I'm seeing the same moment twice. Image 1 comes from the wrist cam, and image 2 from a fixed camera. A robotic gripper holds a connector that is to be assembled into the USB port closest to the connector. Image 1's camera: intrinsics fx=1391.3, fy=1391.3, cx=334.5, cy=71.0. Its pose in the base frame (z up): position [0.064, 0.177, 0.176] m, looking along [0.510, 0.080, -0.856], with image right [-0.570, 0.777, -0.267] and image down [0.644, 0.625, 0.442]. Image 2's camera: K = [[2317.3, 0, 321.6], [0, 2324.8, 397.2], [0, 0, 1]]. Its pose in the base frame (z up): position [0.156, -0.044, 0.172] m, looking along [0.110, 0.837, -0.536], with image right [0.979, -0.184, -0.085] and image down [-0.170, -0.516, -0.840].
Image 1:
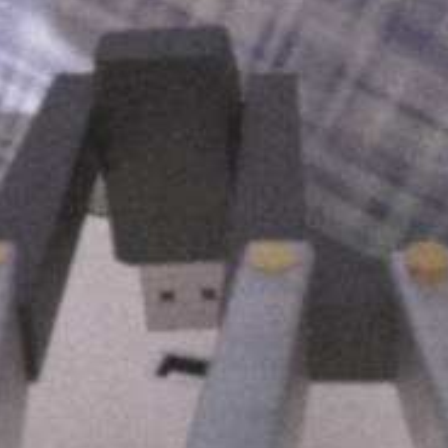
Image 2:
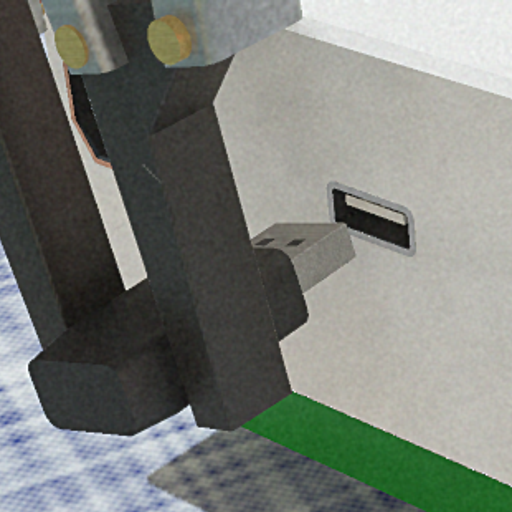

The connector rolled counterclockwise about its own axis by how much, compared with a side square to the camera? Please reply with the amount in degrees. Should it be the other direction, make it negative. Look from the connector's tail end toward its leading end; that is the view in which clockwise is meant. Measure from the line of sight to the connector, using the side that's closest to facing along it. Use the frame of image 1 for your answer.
-9
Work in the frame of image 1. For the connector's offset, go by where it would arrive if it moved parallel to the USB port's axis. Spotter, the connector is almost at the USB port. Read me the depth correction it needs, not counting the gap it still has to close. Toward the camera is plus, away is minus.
-1.5 mm
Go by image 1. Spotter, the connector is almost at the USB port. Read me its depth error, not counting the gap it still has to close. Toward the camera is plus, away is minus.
+1.5 mm
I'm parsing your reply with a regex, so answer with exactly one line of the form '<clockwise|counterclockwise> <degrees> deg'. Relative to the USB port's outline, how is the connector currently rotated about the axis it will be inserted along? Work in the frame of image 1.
counterclockwise 15 deg
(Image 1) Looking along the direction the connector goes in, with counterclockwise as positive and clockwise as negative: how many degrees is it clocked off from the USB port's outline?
15°
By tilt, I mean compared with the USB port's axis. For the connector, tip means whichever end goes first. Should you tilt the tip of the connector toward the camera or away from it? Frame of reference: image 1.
away
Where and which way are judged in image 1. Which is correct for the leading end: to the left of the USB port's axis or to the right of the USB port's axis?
Left
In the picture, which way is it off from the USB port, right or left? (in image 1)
left
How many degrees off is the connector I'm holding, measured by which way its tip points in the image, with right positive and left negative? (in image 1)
3°
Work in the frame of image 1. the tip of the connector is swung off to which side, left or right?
right
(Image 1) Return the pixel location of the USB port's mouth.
(203, 372)
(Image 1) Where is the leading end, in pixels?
(194, 321)
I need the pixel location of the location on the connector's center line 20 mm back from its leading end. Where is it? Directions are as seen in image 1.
(178, 189)
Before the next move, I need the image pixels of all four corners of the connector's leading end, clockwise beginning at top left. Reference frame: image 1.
(150, 313), (240, 309), (238, 329), (146, 333)
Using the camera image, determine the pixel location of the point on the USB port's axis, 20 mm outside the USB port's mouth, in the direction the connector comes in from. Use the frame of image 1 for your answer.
(196, 250)
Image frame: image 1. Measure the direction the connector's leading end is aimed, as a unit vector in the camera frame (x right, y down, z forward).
[0.05, 0.90, 0.43]
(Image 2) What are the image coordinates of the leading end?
(316, 239)
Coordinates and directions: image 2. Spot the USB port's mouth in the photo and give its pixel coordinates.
(371, 218)
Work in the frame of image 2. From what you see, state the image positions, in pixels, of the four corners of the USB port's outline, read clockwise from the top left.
(332, 187), (407, 214), (410, 250), (335, 222)
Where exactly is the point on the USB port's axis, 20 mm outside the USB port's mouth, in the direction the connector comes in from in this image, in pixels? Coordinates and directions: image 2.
(257, 286)
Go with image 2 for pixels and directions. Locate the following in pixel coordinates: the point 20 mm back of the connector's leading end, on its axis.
(205, 314)
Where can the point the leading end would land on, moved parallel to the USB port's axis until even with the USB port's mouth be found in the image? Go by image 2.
(371, 206)
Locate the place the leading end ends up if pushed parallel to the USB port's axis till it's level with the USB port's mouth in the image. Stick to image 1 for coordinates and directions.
(197, 380)
